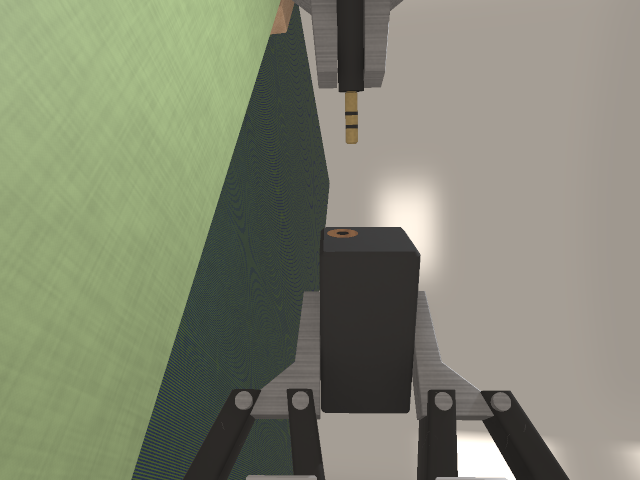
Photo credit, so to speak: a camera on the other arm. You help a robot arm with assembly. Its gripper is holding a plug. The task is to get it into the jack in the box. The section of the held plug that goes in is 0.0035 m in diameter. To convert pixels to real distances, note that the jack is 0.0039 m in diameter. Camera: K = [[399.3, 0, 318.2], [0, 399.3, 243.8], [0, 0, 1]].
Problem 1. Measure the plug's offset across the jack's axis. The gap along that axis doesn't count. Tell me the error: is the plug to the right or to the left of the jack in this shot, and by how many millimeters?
To the right, 2 millimeters
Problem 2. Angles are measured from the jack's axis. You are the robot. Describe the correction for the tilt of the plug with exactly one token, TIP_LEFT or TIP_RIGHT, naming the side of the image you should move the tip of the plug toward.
TIP_LEFT
